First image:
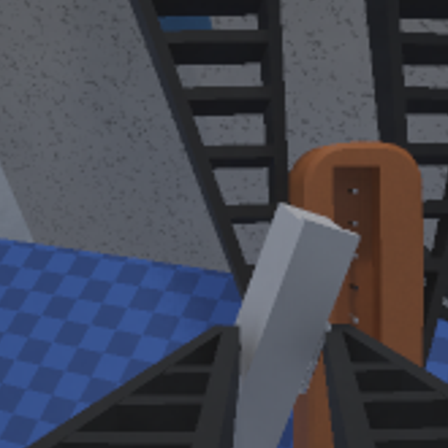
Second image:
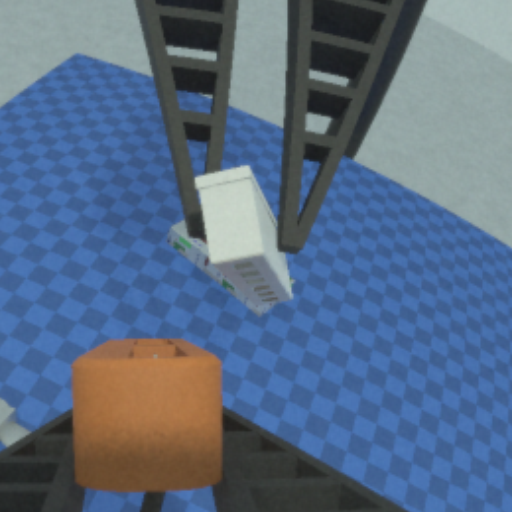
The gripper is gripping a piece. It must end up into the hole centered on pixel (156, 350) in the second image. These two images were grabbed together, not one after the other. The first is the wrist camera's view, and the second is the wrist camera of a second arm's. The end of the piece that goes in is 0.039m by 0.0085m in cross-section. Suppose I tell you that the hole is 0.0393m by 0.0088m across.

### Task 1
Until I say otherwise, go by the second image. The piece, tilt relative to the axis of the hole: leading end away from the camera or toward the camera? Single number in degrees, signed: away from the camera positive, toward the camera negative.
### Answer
-11
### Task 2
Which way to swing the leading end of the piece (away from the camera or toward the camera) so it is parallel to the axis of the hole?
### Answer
away
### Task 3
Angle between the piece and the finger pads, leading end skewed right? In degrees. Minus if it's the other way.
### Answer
14
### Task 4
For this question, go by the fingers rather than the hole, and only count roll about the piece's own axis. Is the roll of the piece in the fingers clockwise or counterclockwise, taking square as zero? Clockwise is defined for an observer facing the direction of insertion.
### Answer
clockwise
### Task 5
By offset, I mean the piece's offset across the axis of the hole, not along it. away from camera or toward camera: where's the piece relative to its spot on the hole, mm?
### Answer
away from camera, 8 mm
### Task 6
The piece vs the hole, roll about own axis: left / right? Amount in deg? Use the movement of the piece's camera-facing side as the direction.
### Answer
left, 20°
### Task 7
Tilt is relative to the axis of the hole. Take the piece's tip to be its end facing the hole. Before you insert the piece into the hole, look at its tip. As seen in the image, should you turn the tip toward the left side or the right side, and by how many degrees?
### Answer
The left side, 7 degrees
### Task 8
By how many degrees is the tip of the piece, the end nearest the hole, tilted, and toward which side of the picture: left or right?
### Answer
7° to the right
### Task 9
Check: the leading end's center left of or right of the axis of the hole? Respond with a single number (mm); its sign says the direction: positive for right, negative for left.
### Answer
19
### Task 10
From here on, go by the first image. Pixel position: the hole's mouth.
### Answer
[357, 273]
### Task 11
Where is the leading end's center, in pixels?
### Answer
[262, 319]
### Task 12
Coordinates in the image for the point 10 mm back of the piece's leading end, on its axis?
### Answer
[277, 341]
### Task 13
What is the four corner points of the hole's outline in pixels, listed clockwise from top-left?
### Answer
[332, 165], [379, 165], [381, 376], [335, 379]
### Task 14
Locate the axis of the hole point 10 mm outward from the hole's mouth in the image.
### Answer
[372, 279]
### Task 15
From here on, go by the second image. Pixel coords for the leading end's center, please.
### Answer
[258, 284]
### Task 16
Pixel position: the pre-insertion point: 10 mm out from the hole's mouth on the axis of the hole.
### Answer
[154, 292]
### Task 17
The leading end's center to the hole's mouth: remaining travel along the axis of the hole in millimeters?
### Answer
12 mm
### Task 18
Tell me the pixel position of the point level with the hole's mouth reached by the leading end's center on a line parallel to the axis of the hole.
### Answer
[259, 347]
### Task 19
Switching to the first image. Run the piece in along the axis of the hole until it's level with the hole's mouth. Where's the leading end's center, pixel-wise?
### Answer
[253, 308]
